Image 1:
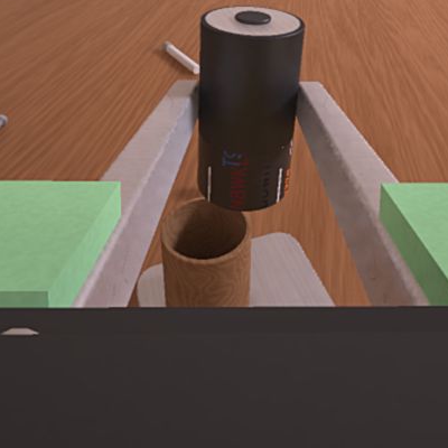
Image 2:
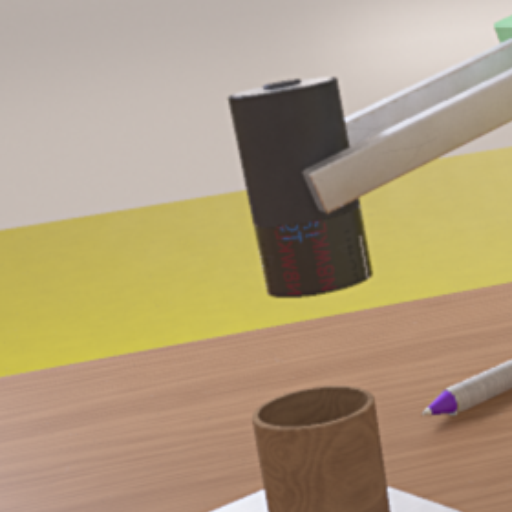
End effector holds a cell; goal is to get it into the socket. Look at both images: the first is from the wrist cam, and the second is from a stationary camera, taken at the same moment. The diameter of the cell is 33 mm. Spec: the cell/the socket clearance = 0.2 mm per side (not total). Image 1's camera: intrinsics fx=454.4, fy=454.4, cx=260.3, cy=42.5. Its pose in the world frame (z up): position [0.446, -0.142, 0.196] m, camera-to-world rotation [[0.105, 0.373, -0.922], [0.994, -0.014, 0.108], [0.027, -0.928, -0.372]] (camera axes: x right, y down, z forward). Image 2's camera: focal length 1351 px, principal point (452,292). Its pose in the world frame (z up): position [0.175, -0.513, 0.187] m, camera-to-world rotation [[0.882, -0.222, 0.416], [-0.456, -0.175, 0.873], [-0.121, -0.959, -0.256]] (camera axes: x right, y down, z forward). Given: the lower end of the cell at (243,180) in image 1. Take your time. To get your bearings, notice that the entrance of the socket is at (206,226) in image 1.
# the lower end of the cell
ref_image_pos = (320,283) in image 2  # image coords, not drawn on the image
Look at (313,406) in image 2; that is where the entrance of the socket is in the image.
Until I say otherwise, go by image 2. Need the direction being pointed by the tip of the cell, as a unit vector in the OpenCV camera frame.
[0.16, 0.96, 0.23]

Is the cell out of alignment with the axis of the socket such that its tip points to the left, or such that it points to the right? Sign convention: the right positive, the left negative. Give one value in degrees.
+2

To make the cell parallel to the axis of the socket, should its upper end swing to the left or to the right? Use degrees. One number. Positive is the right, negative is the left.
+2

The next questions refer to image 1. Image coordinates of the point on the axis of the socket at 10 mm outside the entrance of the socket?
(206,207)

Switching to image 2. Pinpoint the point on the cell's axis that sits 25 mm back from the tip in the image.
(305,204)

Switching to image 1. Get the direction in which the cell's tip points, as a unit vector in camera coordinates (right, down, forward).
[-0.06, 0.94, 0.34]

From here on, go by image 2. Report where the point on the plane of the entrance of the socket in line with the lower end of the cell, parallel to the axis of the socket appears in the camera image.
(335,384)

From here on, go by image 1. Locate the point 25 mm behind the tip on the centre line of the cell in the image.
(246,120)

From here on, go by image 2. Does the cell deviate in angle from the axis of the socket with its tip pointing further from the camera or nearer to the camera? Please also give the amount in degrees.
2 degrees nearer

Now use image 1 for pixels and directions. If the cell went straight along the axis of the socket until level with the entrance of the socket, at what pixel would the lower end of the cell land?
(242,249)

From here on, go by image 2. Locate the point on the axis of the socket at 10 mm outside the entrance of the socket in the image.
(308,374)

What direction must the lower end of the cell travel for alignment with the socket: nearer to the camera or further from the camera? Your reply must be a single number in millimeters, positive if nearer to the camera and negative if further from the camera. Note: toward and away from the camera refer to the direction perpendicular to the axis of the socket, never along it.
+17.3

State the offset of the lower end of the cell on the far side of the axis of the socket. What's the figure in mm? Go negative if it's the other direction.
+17.3
